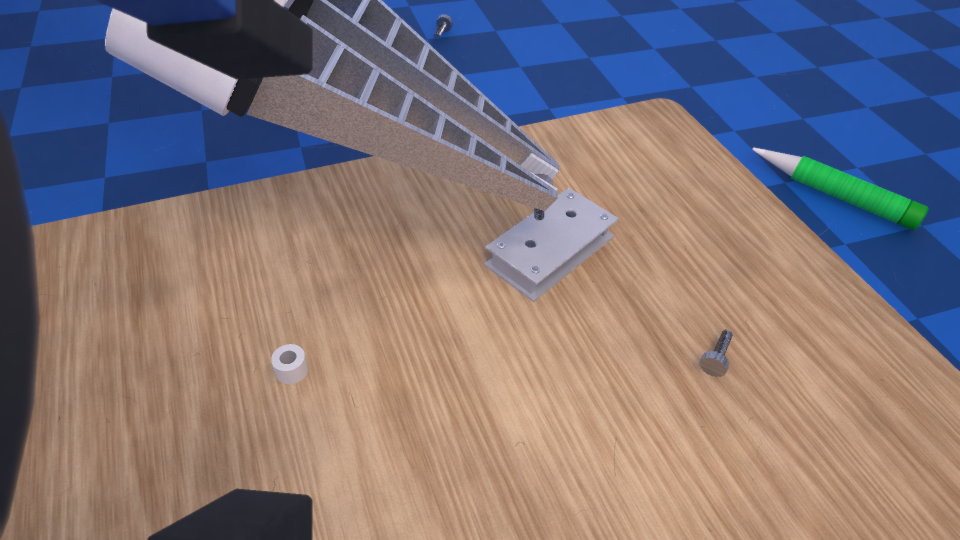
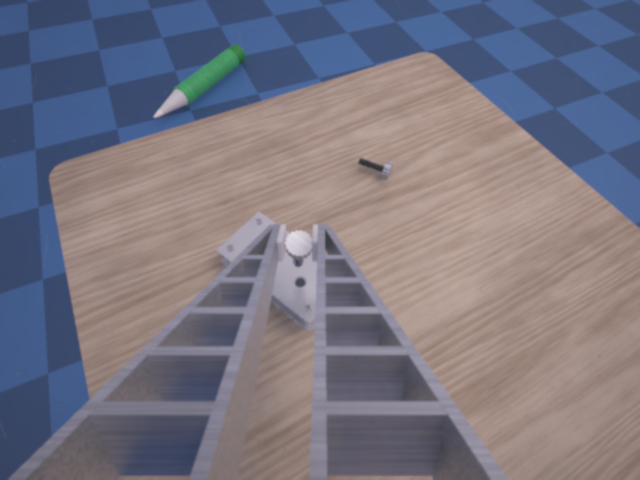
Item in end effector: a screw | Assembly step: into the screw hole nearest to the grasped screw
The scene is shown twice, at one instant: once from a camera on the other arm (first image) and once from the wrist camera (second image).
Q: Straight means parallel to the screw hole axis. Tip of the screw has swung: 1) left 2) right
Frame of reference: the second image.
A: 1

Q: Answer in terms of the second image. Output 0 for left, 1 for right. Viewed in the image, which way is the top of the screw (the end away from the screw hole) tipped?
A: 1

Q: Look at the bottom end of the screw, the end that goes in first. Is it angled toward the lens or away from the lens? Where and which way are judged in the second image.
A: away

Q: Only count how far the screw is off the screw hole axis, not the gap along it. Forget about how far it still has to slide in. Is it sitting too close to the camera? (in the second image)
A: No
